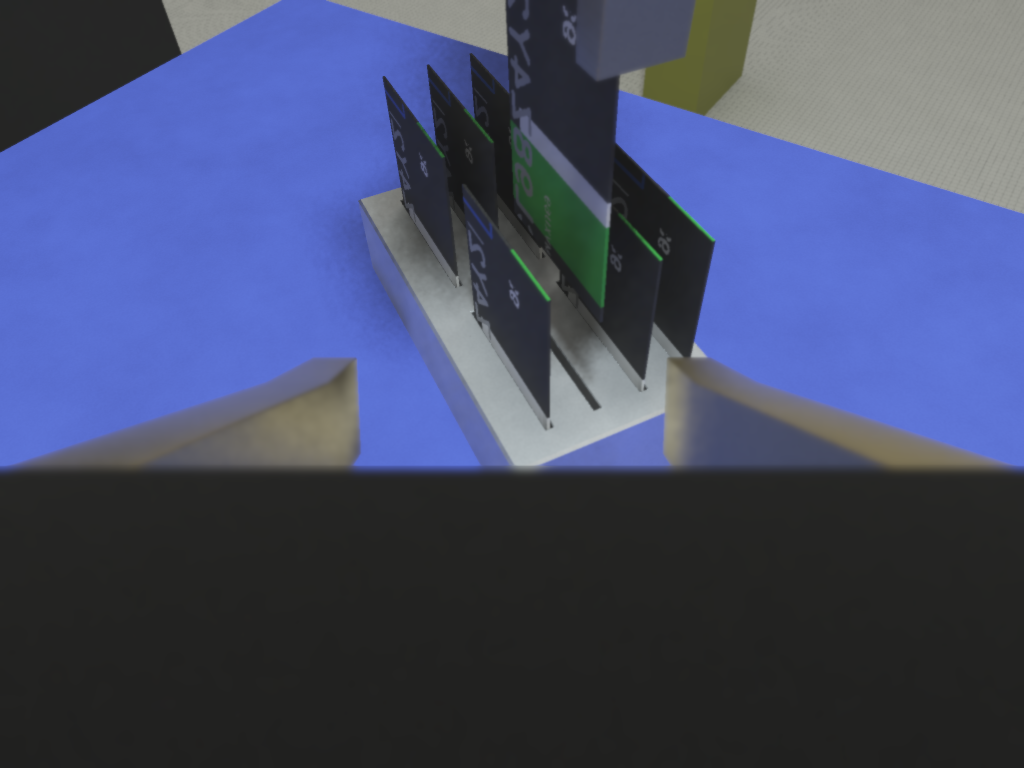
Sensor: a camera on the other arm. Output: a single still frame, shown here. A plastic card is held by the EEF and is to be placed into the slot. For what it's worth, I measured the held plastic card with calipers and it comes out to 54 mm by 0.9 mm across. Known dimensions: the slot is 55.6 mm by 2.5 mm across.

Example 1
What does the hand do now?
It's lined up and straight, so guide it straight in.
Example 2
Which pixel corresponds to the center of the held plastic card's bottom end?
[555, 263]
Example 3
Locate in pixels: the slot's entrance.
[555, 348]
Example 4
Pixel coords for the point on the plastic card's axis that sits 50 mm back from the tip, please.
[556, 101]
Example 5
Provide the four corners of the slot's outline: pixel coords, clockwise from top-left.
[514, 296], [521, 294], [601, 407], [594, 410]
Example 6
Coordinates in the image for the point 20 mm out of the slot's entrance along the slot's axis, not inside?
[555, 303]
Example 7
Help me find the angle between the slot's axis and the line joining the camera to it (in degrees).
43 degrees
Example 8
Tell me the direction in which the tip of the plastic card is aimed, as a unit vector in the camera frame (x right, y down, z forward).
[0.04, 0.65, 0.76]
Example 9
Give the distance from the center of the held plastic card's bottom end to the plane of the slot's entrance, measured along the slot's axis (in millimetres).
36 mm
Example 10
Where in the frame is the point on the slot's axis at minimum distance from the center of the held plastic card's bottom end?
[556, 262]
